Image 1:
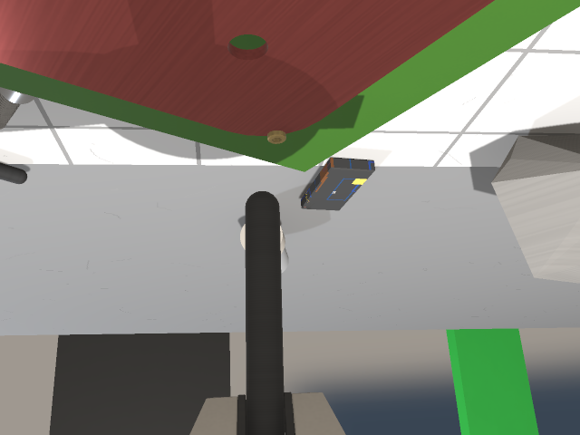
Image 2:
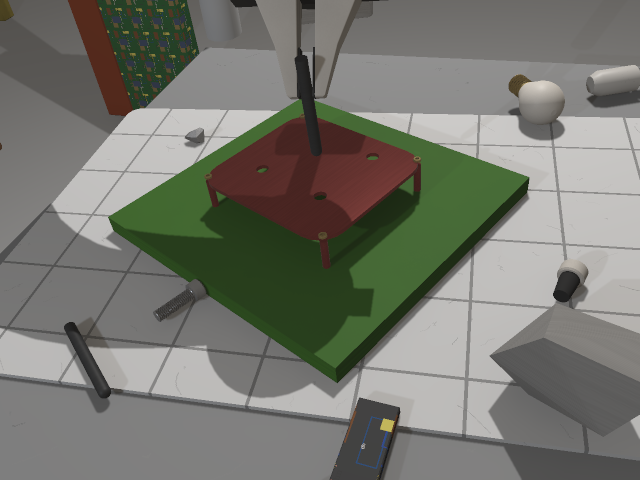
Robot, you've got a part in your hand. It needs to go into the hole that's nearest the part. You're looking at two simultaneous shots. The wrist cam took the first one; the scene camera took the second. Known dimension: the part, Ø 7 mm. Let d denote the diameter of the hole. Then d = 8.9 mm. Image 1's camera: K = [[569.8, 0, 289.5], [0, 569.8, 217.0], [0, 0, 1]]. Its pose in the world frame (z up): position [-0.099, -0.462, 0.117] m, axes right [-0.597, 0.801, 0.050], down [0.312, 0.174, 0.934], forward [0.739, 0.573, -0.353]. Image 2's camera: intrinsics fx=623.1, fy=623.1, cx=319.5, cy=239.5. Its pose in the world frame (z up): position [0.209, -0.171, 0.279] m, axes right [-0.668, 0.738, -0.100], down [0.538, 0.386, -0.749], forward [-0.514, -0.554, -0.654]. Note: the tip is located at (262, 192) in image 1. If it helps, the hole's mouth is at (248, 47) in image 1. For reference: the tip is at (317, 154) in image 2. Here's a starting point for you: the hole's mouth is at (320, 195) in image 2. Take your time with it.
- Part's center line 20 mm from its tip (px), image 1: (263, 289)
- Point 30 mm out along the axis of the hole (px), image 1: (251, 171)
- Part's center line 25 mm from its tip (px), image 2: (311, 120)
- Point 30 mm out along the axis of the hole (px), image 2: (315, 156)
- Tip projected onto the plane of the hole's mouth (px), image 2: (322, 198)
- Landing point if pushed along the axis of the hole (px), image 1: (257, 55)
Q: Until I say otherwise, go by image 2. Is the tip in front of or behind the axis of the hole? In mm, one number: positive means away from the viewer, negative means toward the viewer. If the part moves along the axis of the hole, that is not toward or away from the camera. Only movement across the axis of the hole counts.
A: -3.3
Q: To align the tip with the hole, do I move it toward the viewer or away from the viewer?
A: Away
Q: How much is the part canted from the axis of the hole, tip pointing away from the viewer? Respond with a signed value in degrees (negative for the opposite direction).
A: 5
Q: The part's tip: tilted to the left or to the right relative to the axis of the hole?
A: Right
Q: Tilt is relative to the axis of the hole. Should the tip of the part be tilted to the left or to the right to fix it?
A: The tip should be tilted to the left.
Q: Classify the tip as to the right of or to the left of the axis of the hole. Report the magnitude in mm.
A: 1.3 mm right
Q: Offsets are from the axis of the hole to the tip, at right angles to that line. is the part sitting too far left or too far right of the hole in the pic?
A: too far right
